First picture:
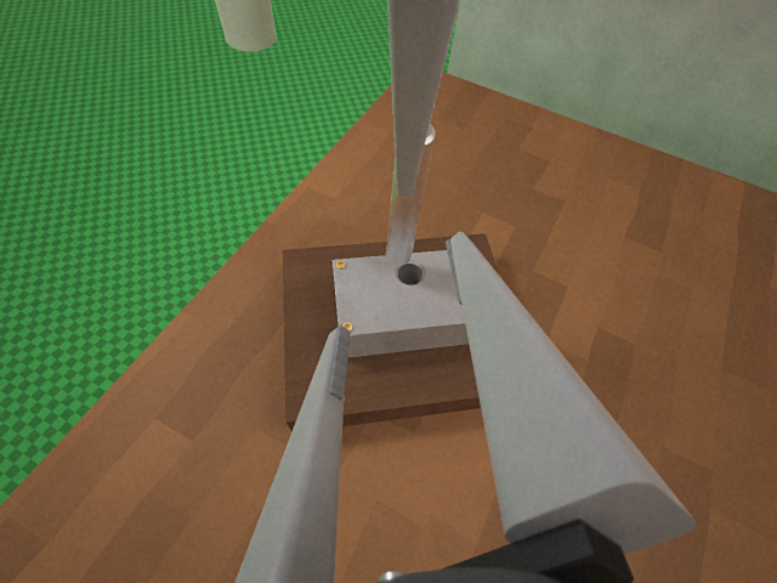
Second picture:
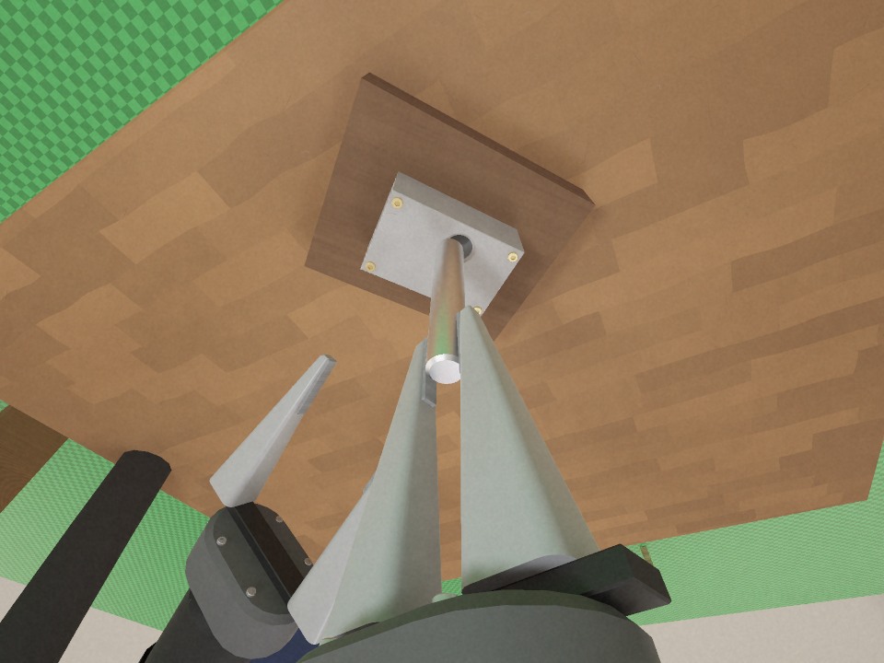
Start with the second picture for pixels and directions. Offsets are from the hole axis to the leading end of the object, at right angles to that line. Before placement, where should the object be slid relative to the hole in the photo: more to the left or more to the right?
It should be slid more to the right.
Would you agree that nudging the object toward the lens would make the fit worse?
Yes
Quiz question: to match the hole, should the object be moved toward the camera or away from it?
Away from it
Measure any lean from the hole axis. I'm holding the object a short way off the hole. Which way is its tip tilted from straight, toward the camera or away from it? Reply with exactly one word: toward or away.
toward
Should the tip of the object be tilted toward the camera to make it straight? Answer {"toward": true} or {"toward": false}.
{"toward": false}
